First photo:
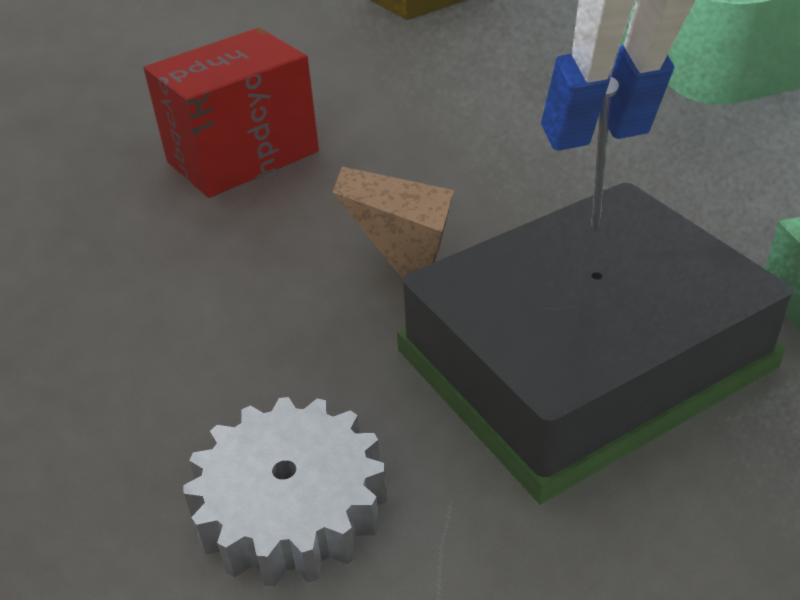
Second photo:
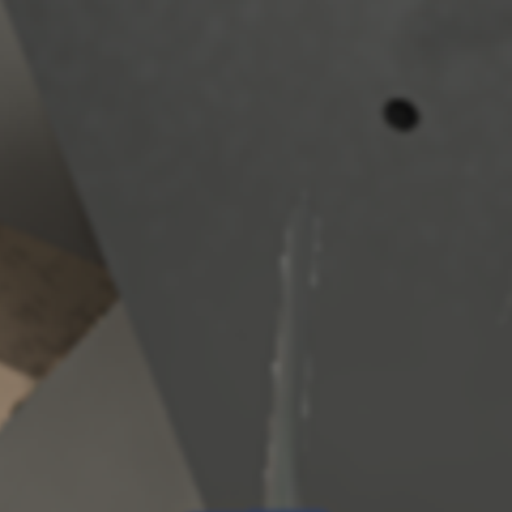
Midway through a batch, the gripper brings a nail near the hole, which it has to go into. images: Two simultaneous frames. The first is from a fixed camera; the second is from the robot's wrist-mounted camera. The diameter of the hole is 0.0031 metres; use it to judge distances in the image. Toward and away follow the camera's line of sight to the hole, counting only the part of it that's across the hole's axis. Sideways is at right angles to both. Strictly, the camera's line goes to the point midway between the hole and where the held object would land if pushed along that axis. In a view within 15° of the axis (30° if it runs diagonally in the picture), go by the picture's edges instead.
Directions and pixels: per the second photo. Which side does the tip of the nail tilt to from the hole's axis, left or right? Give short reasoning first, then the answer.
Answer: Tip at (305, 192)
20 mm back along its center line: (291, 387)
If it were straight, that would be at (205, 341)
The difference has a component of 97.2 px right
At about 14.81 px/mm, that's 97.2 / 14.81 = 6.6 mm
Its back end leans asin(6.6 / 20) = 19° that way, so its tip points left
Answer: left
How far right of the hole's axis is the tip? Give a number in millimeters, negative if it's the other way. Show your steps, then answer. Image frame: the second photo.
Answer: Tip at (305, 192), hole at (401, 114)
Gap along the axis ≈ 12.7 mm
Pushed straight in, it lands at (359, 111)
Its miss has a component of 36.6 px left
Scale that way ≈ 12.76 px/mm
Offset = 36.6 / 12.76 = 2.9 mm
Answer: -2.9
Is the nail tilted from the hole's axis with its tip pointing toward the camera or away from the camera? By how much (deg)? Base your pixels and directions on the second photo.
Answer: toward, 1°
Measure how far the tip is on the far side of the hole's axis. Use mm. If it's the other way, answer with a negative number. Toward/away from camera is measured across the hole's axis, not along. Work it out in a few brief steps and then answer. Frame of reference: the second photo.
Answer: The second photo: tip at (305, 192), hole at (401, 114)
The first photo: tip at (595, 231), hole at (596, 275)
Let g be the gap along the axis, d the offset away from the second photo's camera, and s the offset to the right in the second photo
s ≈ -2.9 mm
In the second photo it looks 8.7 mm out along the axis: 0.56 g + 0.83 d + 0.01 s = 8.7
In the first photo it looks 11.7 mm out along the axis: 0.78 g - 0.62 s = 11.7
Solving: g = 12.7 mm, d = 2.0 mm
Answer: 2.0
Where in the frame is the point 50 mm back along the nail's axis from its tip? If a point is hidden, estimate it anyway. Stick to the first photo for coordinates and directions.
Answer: (605, 100)
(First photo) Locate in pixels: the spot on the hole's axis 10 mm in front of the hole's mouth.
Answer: (600, 246)
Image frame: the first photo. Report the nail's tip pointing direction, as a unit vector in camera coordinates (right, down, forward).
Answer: [0.14, 0.51, 0.85]
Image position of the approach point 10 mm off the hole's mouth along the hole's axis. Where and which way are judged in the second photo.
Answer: (360, 178)
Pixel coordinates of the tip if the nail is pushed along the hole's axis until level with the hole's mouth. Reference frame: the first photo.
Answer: (590, 268)
